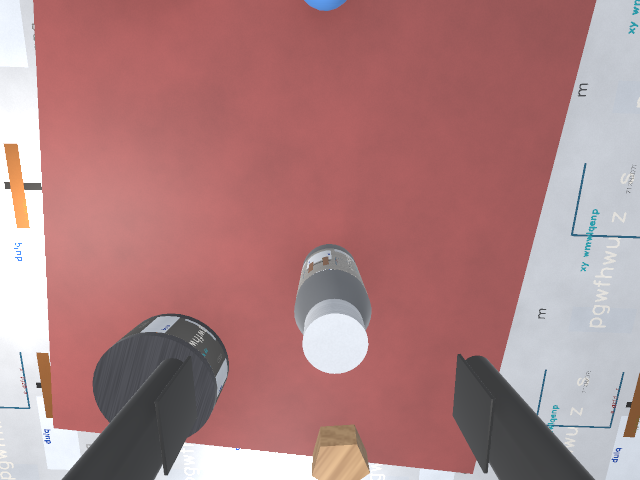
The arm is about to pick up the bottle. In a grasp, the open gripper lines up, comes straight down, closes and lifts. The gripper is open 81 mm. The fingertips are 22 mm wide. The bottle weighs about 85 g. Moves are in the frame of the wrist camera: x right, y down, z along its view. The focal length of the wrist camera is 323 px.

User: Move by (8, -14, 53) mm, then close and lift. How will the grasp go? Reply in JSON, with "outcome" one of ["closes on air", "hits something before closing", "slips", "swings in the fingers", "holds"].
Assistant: {"outcome": "holds"}

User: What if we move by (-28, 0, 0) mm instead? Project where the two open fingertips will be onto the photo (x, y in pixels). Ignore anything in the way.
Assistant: (103, 387) and (362, 385)

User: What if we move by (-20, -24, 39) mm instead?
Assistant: (182, 291) and (370, 289)
